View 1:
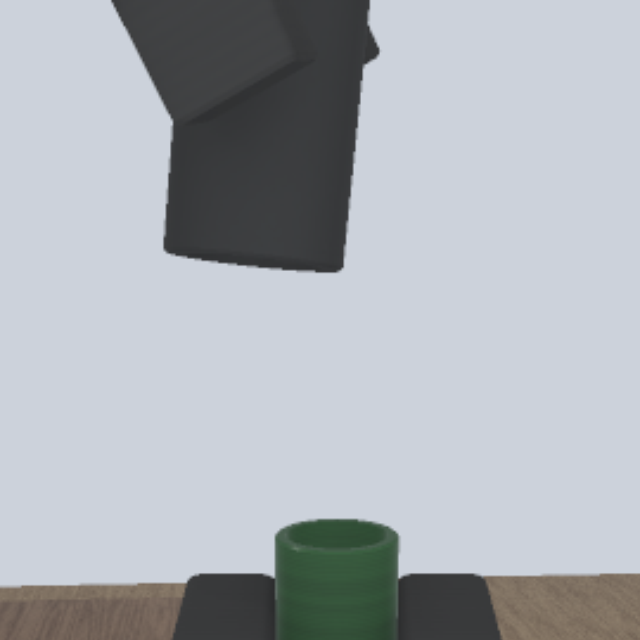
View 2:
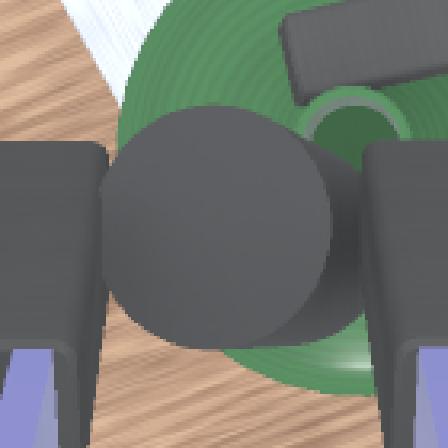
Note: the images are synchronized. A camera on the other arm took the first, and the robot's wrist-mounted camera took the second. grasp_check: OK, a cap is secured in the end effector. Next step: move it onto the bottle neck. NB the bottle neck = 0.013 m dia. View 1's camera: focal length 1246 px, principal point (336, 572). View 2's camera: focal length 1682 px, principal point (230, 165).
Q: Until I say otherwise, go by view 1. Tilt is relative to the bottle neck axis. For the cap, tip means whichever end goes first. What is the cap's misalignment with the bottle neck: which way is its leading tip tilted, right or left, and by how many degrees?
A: Left, 6.1 degrees

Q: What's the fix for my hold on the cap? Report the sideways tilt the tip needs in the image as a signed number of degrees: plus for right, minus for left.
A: 6.1°

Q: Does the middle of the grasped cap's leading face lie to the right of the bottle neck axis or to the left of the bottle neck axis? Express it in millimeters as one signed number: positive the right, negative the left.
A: -8.4

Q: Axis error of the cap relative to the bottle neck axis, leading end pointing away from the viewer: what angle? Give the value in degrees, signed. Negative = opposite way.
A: -7.0

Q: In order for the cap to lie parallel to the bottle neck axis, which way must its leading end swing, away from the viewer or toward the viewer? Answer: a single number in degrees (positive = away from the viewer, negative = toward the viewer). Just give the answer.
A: 7.0

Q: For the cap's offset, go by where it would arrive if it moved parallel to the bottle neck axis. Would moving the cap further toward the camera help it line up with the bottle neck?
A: Yes

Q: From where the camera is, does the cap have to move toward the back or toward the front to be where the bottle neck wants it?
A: front
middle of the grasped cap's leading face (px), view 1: (253, 261)
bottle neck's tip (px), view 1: (336, 534)
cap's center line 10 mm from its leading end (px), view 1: (262, 161)
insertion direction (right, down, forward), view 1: [0.00, 0.95, 0.30]
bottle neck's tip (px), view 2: (351, 145)
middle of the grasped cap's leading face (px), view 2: (289, 244)
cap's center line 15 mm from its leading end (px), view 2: (253, 236)
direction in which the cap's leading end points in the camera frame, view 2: [0.24, 0.09, 0.97]
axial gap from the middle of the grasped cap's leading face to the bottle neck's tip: 27.3 mm
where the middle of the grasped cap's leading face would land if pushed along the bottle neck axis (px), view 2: (304, 237)
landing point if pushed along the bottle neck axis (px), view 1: (258, 516)
